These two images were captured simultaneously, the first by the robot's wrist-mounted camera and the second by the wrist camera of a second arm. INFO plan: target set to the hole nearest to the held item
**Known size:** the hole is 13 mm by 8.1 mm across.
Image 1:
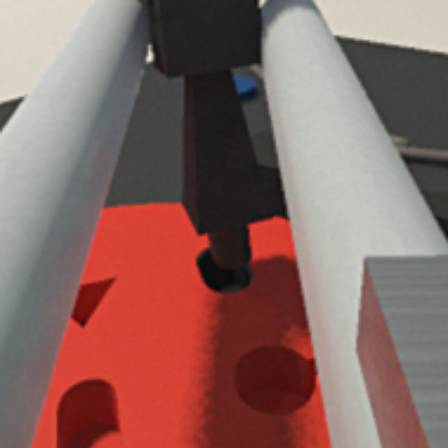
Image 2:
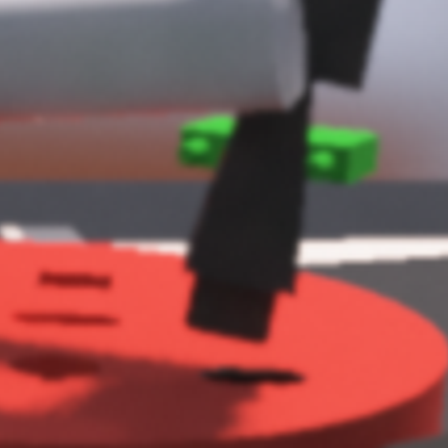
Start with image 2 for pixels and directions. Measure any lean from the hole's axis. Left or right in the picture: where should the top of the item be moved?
Left
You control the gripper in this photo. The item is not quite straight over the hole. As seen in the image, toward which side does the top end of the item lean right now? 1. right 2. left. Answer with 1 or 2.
1
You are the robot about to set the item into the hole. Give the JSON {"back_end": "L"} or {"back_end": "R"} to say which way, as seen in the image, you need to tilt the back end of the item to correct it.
{"back_end": "L"}
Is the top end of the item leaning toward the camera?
No
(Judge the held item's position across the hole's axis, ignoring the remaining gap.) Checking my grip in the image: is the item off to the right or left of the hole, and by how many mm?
Left, 4.1 mm
